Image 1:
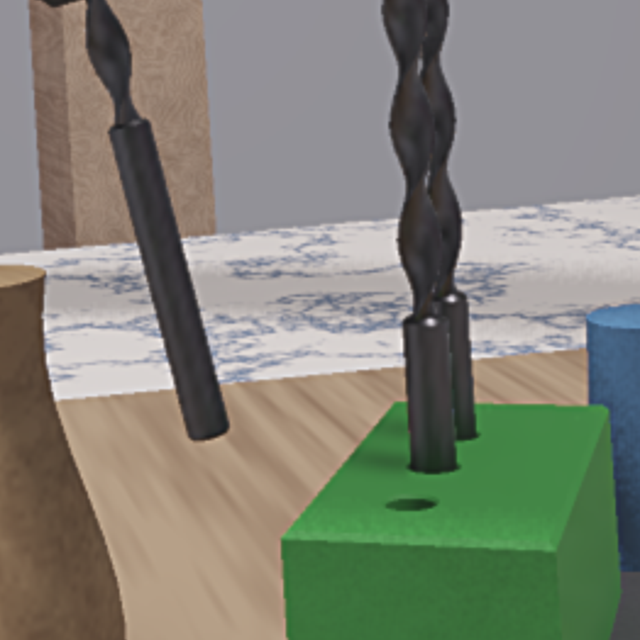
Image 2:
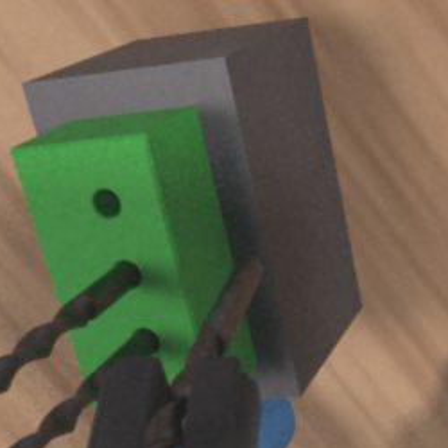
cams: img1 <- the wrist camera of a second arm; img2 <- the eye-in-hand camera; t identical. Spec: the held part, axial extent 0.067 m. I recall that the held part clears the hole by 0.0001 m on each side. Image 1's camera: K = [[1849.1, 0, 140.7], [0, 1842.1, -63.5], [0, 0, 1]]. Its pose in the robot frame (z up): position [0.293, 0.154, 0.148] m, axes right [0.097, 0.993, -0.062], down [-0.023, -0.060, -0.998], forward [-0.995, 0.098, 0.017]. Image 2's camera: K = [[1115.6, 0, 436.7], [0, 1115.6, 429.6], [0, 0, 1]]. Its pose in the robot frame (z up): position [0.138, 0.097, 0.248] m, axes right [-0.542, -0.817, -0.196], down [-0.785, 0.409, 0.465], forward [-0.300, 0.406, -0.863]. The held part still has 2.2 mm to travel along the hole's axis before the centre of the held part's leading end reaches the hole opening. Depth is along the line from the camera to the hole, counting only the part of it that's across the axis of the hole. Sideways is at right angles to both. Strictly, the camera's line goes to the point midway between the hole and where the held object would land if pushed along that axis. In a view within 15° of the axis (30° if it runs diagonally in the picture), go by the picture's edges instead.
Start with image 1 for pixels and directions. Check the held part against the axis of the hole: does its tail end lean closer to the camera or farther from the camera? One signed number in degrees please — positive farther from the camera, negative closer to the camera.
+2
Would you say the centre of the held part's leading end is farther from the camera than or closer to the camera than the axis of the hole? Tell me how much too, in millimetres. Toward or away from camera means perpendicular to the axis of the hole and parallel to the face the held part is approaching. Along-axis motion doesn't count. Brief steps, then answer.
Image 1: leading end at [210, 436], hole at [410, 502]
Image 2: leading end at [249, 268], hole at [106, 204]
Let g be the gap along the axis, d the offset away from image 1's camera, and s the offset to the right in image 1
s ≈ -17.1 mm
In image 1 it looks 6.3 mm out along the axis: 0.96 g + 0.28 d + 0.02 s = 6.3
In image 2 it looks 18.0 mm across the axis (down is positive): 0.99 d - 0.13 s = 18.0
Solving: g = 2.3 mm, d = 15.9 mm
=> 15.9 mm farther
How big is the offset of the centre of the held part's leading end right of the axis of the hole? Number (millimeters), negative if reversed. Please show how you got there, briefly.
Leading end at [210, 436], hole at [410, 502]
Gap along the axis ≈ 2.2 mm
Pushed straight in, it lands at [211, 460]
Its miss has a component of 194.8 px left
Scale that way ≈ 11.37 px/mm
Offset = 194.8 / 11.37 = 17.1 mm
=> -17.1
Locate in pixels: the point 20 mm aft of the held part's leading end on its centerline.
[155, 226]
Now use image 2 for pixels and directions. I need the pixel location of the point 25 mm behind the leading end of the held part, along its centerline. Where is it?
[218, 330]
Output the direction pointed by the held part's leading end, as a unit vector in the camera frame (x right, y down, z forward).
[0.00, -0.43, 0.90]
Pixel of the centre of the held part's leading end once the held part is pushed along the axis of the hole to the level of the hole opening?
[254, 263]
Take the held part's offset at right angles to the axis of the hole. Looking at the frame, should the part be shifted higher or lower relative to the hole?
Higher
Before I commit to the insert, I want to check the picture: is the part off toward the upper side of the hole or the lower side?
It's off toward the lower side in the picture.
